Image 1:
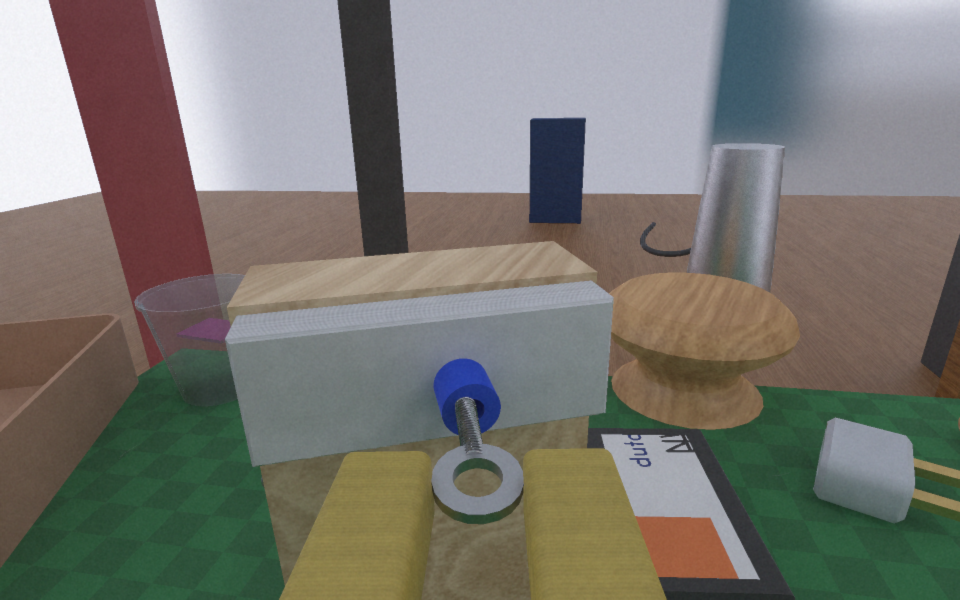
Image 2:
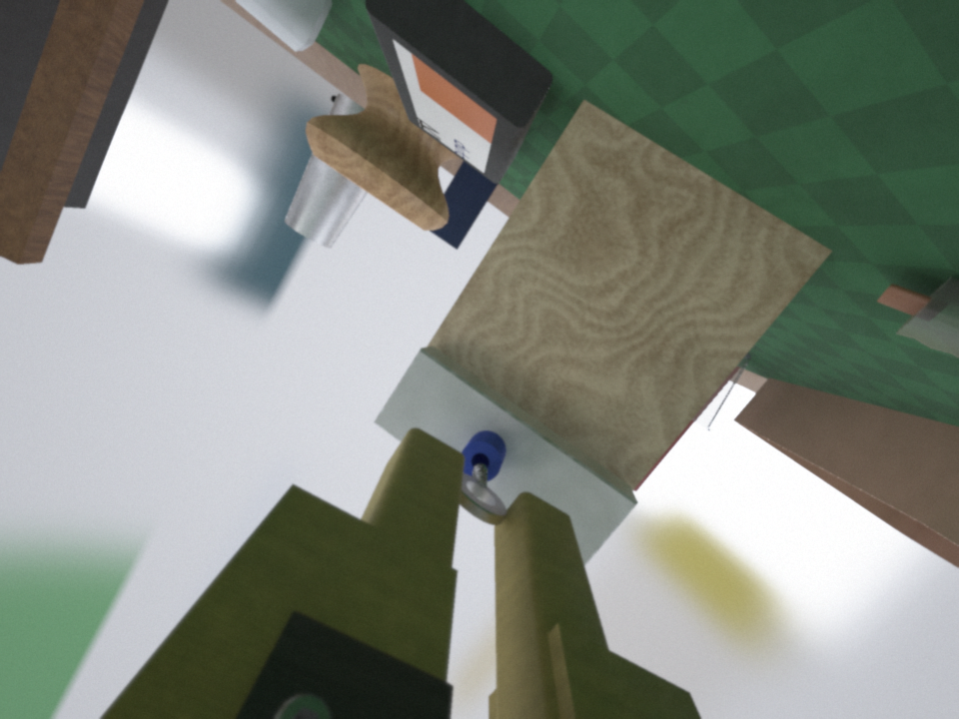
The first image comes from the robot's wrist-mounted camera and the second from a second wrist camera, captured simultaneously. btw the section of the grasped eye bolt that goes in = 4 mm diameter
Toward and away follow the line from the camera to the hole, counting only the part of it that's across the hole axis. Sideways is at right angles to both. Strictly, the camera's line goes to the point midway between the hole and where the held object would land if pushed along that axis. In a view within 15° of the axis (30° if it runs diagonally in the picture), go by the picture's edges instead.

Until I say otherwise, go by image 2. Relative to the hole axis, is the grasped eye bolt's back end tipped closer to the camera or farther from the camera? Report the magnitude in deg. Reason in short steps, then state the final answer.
Tip at [480, 470]
20 mm back along its center line: [477, 499]
If it were straight, that would be at [463, 504]
The difference has a component of 10.9 px closer to the camera
At about 4.24 px/mm, that's 10.9 / 4.24 = 2.6 mm
Its back end leans asin(2.6 / 20) = 7° that way, so its tip points farther from the camera
Final answer: 7 deg closer
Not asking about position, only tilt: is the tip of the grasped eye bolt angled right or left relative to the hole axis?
Left
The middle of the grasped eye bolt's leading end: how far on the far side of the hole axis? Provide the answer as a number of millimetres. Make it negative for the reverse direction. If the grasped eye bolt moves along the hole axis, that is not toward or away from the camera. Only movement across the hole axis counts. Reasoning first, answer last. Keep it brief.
Image 2: tip at [480, 470], hole at [480, 462]
Image 1: tip at [464, 404], hole at [471, 410]
Let g be the gap along the axis, d the offset away from image 2's camera, and s the offset to the right in image 2
s ≈ 1.1 mm
In image 2 it looks 2.0 mm out along the axis: 0.39 g + 0.92 d - 0.01 s = 2.0
In image 1 it looks -1.5 mm out along the axis: 0.56 g - 0.82 d - 0.13 s = -1.5
Solving: g = 0.5 mm, d = 2.0 mm
Final answer: 2.0
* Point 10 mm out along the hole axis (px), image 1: [483, 441]
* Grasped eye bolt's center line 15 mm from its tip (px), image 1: [474, 463]
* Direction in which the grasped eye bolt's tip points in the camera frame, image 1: [-0.13, -0.49, 0.86]
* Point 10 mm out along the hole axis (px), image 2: [472, 476]
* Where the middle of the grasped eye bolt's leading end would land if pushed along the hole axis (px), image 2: [480, 470]
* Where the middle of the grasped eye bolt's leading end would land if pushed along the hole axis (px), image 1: [464, 403]
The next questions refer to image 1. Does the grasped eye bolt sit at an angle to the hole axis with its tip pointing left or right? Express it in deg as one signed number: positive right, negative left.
7
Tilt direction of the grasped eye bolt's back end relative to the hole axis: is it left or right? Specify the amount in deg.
7 deg left
